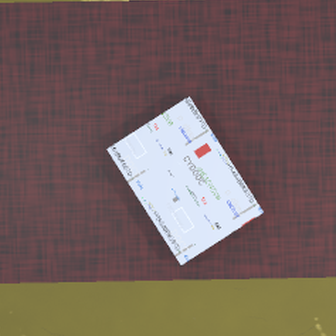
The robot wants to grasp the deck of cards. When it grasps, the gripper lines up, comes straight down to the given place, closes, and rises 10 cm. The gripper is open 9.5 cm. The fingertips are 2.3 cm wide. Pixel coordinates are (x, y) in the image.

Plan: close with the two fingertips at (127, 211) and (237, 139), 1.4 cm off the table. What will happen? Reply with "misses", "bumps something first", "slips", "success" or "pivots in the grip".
success
